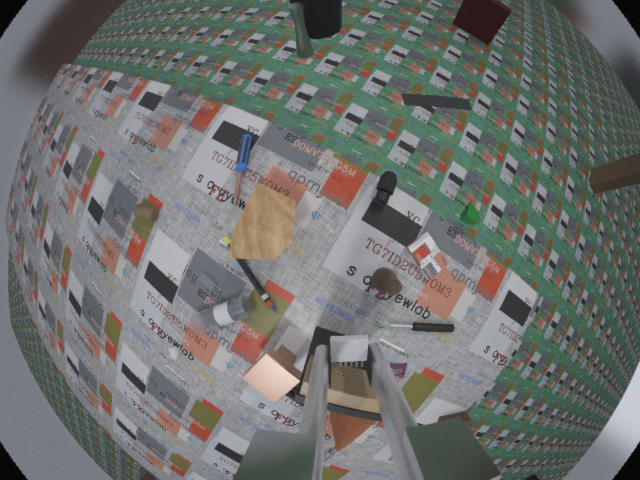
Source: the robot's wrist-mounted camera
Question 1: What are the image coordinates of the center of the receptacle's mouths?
(340, 374)
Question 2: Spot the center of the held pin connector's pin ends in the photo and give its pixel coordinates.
(348, 366)
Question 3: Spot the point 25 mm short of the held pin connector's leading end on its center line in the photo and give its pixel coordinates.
(349, 339)
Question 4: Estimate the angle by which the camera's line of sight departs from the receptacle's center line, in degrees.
61 deg
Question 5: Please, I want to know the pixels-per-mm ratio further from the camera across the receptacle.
0.7
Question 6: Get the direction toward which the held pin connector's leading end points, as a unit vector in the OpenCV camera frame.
[0.05, 0.95, 0.31]
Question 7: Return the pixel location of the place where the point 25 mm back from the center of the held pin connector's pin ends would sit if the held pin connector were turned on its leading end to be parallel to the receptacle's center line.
(362, 333)
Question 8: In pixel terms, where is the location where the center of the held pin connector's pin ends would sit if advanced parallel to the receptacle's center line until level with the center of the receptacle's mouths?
(343, 377)
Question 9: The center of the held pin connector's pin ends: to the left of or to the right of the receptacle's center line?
Right
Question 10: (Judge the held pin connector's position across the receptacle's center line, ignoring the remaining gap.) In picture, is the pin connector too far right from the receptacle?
Yes
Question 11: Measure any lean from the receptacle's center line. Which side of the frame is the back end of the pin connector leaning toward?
Left
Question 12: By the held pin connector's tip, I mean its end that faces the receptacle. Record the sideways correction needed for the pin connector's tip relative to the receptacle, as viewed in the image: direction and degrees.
Left, 14°
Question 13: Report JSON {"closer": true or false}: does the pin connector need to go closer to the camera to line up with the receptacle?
{"closer": false}
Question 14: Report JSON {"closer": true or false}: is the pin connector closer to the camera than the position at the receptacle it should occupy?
{"closer": true}
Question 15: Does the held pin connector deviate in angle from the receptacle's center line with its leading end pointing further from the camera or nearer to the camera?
Further
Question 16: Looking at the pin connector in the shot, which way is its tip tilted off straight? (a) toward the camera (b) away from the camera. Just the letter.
b
